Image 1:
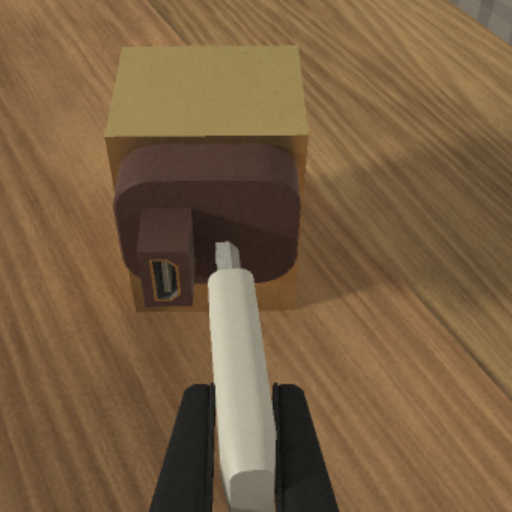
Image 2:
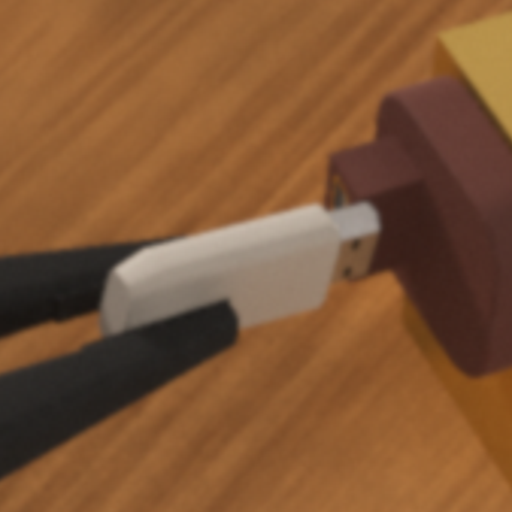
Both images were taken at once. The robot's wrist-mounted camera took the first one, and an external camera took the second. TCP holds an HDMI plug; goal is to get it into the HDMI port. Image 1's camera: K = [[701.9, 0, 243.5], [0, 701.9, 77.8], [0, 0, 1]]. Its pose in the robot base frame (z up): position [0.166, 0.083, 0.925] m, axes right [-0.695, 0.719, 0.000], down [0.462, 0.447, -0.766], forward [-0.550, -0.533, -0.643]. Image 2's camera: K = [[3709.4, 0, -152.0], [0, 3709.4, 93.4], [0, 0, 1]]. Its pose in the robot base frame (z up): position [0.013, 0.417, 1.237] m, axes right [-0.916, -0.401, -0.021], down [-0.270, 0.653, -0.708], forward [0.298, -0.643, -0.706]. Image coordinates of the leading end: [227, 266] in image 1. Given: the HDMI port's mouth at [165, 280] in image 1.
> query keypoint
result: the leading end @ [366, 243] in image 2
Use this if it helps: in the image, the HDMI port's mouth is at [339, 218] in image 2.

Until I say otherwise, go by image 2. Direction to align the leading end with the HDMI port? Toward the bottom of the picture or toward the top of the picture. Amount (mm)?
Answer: up, 5.0 mm

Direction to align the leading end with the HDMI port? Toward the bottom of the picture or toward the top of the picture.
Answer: up

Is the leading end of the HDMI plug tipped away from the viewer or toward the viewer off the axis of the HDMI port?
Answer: away

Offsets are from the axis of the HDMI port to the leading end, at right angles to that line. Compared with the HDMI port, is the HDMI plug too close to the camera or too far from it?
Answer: Too close

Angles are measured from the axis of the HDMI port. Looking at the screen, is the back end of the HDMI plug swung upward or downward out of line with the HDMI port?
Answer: upward

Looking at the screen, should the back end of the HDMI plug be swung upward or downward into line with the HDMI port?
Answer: downward

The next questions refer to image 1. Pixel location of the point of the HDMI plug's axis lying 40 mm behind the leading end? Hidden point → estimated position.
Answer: [247, 454]

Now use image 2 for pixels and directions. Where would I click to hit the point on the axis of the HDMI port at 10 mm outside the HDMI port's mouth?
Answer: [283, 235]

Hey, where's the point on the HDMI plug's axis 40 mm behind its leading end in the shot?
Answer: [150, 301]

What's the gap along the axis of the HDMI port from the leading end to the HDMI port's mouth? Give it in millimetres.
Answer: 2.7 mm

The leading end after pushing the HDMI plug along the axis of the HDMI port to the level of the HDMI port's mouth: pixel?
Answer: [381, 238]

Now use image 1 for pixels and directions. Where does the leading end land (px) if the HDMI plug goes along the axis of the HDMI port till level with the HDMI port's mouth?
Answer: [227, 255]

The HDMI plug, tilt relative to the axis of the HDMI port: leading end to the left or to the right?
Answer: left

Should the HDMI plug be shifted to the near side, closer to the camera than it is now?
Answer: No

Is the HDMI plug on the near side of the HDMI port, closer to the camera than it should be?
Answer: Yes
